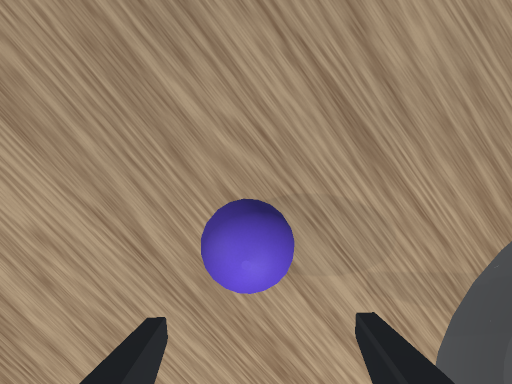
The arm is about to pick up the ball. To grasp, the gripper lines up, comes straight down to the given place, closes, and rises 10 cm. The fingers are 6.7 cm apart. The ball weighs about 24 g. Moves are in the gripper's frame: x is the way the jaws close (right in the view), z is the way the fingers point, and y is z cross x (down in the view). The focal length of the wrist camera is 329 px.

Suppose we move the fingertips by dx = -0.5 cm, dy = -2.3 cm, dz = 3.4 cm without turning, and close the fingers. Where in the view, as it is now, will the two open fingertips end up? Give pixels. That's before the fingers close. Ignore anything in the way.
(171, 234) and (322, 230)

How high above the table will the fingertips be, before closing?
2.4 cm

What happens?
It's held firmly, and lifts cleanly.

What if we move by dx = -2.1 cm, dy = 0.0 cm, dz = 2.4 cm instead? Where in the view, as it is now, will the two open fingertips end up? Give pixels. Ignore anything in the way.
(132, 294) and (288, 290)

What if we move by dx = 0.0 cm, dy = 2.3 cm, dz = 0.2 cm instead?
(173, 379) and (351, 375)
